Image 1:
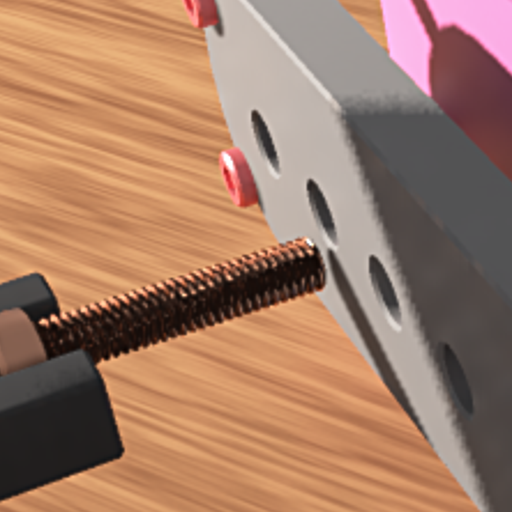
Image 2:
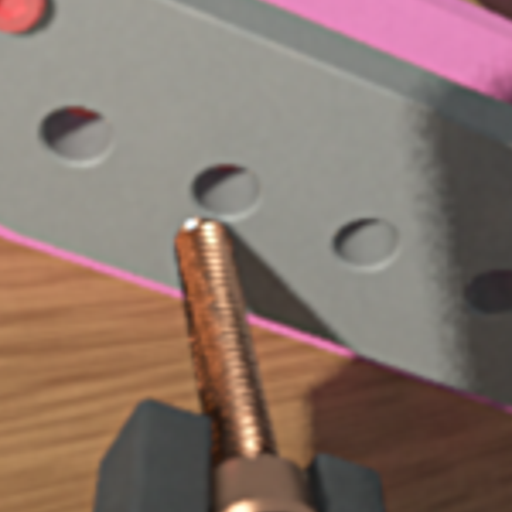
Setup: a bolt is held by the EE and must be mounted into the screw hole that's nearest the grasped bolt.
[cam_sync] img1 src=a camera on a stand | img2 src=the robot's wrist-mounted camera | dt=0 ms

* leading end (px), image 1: (313, 263)
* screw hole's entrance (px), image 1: (322, 215)
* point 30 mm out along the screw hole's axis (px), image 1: (33, 311)
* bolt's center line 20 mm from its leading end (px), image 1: (132, 321)
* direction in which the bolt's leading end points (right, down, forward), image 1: [0.81, -0.32, 0.49]
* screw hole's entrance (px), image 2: (226, 193)
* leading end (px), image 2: (201, 239)
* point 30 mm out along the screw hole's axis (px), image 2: (221, 447)
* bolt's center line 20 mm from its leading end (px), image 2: (230, 390)
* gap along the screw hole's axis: 1.8 mm
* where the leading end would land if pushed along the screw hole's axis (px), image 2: (201, 227)
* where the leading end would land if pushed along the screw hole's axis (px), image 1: (330, 257)
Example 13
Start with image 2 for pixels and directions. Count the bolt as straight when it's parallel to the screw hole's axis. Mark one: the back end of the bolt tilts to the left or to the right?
right
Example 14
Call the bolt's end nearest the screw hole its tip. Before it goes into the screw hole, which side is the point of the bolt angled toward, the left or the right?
It's angled toward the left.
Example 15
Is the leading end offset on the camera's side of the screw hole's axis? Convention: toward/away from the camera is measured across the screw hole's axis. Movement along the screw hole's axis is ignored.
no
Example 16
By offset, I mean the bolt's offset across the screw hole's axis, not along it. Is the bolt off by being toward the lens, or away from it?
Away from the lens, 4.8 mm.
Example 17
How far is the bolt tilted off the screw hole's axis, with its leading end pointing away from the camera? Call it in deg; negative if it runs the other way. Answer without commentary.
3
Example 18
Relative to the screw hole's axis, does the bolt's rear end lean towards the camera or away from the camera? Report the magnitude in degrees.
3 degrees towards
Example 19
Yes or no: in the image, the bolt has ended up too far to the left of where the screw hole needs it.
Yes
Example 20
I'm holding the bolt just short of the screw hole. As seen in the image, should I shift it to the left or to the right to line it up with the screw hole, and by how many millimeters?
To the right, 2.5 mm
